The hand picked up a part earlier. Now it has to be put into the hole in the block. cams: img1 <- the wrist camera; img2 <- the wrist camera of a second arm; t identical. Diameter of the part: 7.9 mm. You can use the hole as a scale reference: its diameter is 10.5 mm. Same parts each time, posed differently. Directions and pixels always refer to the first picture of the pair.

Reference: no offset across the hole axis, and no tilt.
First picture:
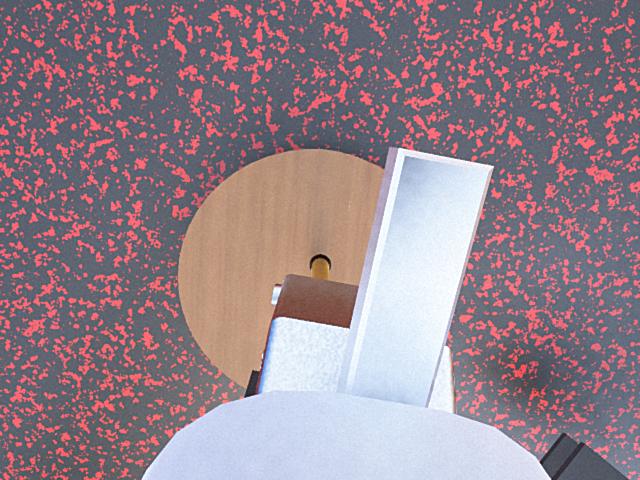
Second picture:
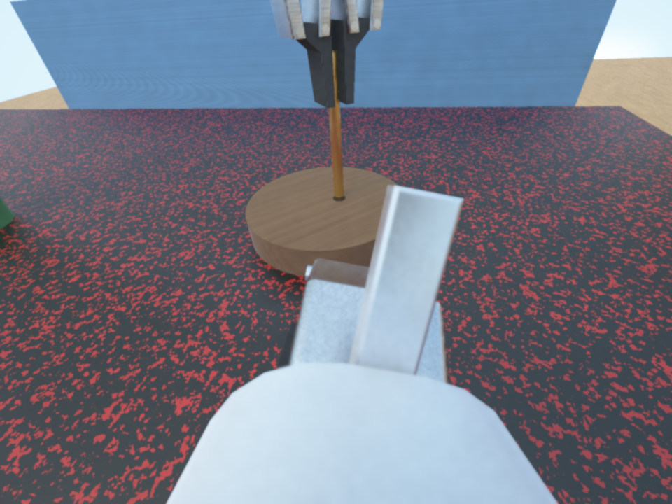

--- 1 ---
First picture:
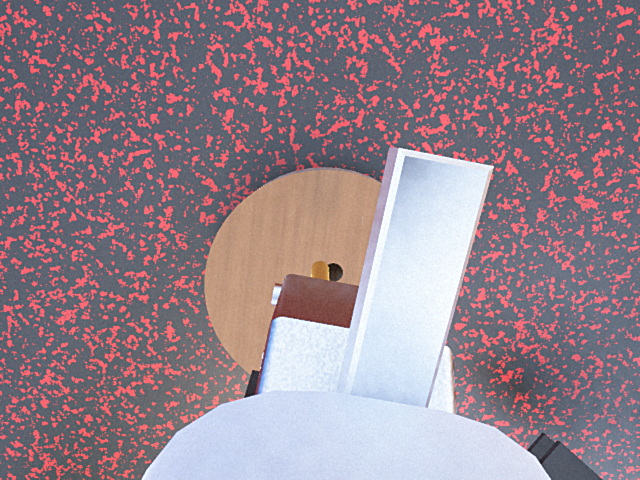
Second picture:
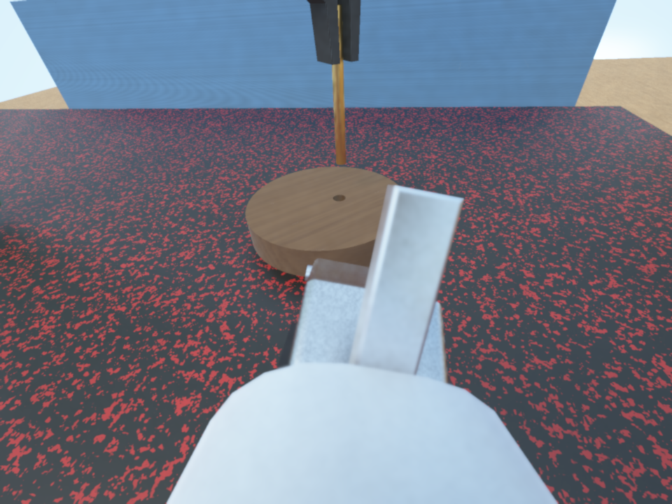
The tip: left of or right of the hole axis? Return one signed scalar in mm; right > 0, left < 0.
-6
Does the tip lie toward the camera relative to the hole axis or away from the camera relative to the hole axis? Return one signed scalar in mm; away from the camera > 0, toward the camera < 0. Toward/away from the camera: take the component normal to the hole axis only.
-10
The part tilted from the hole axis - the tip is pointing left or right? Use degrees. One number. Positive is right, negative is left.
0
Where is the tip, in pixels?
[320, 268]
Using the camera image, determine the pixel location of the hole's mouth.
[333, 272]

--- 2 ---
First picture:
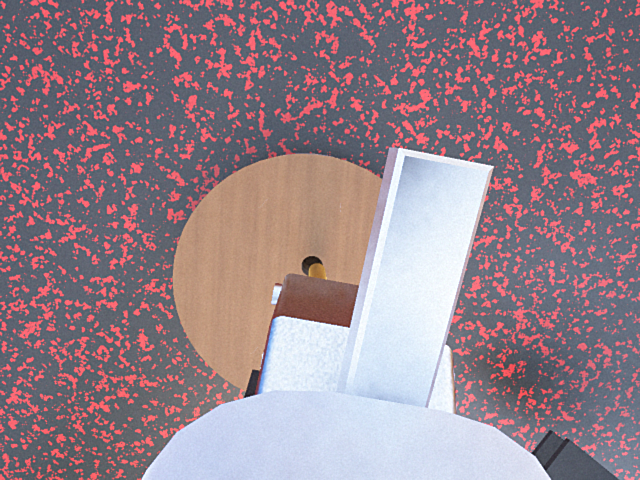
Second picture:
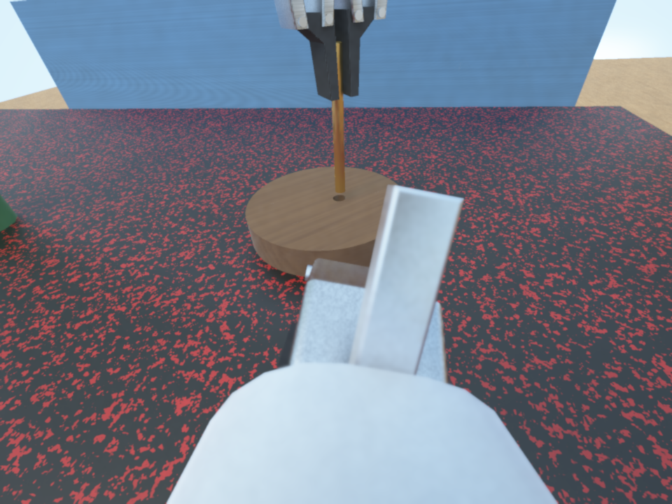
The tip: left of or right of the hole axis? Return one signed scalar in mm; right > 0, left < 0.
2
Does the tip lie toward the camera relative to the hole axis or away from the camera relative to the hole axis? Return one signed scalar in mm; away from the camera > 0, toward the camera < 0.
0
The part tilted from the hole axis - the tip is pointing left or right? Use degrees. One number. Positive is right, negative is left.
-1
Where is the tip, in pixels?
[317, 271]
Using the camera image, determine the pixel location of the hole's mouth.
[312, 266]

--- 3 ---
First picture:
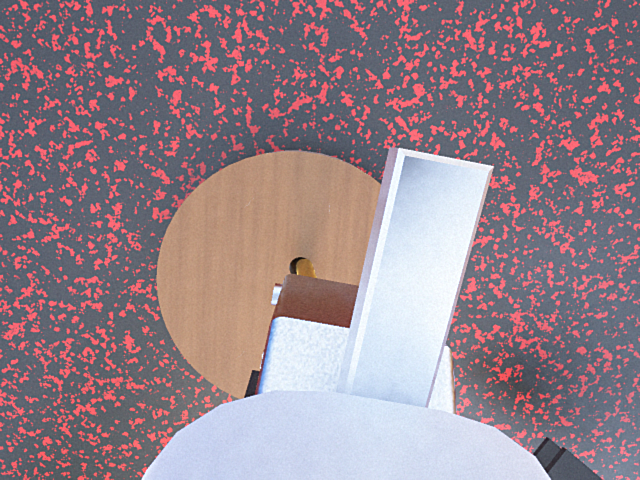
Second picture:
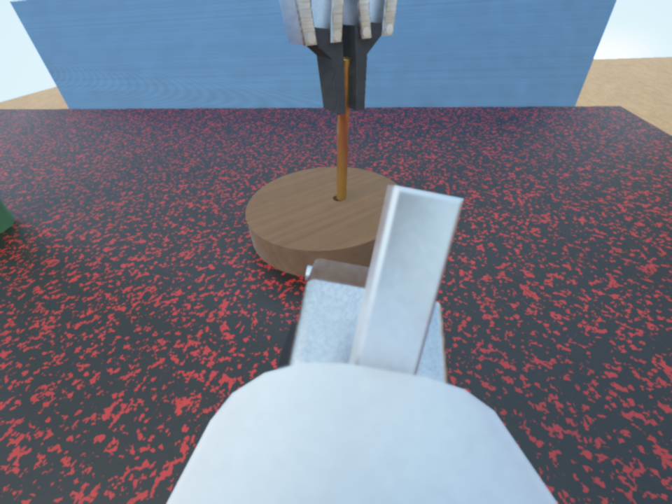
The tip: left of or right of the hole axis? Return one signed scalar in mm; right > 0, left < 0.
2
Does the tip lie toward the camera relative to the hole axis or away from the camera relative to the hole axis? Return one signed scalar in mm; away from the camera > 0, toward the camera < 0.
-1
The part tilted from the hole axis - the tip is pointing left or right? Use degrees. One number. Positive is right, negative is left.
-6
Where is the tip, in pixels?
[304, 266]
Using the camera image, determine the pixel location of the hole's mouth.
[300, 267]
